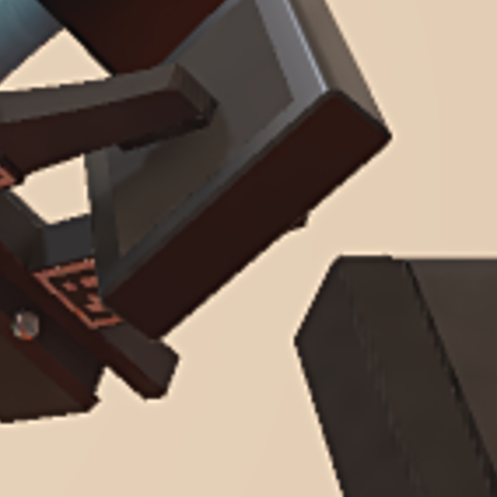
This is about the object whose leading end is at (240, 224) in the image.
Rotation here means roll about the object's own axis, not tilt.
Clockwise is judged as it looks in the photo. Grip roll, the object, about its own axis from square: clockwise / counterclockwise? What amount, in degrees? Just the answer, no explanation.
counterclockwise, 7°

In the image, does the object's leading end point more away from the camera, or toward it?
toward
